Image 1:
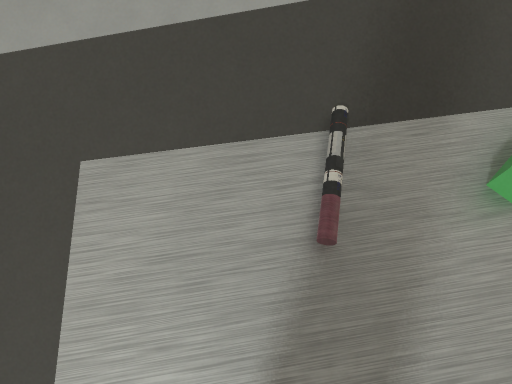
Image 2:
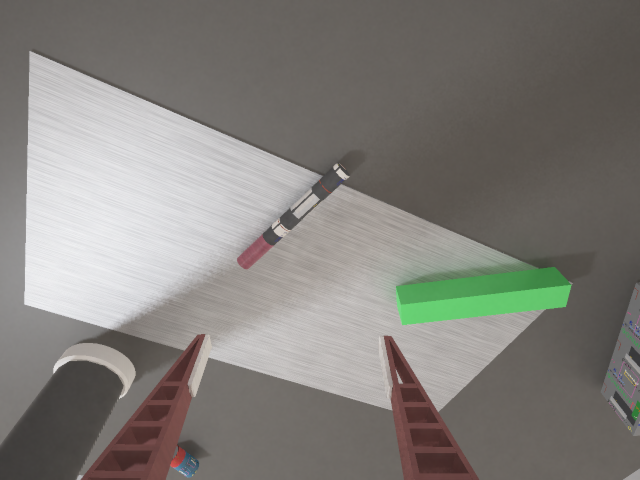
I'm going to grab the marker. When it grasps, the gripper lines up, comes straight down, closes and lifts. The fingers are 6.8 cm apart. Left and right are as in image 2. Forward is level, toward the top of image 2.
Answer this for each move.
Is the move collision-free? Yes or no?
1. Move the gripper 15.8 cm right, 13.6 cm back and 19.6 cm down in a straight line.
No
